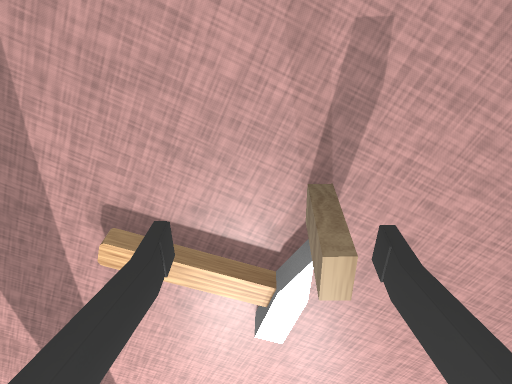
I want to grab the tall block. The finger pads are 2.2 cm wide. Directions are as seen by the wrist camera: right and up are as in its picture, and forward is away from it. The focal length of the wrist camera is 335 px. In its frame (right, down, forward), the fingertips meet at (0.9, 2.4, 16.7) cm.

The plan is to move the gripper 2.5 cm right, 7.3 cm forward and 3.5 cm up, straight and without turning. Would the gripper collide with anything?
No.

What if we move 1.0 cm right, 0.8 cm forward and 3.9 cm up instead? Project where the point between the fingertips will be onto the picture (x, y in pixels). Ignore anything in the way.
(291, 164)
